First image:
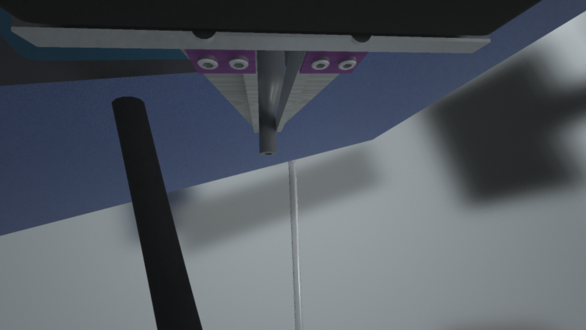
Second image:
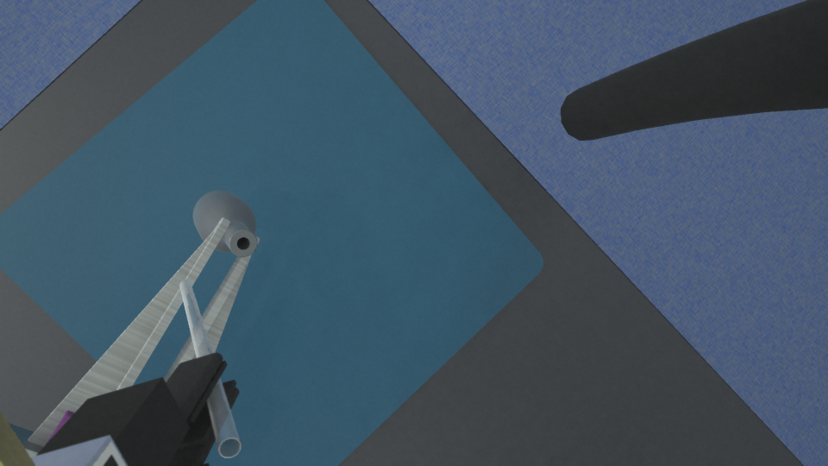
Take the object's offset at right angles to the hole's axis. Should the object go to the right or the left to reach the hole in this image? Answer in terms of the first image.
The left
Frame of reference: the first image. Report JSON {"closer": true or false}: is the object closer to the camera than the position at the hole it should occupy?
{"closer": true}
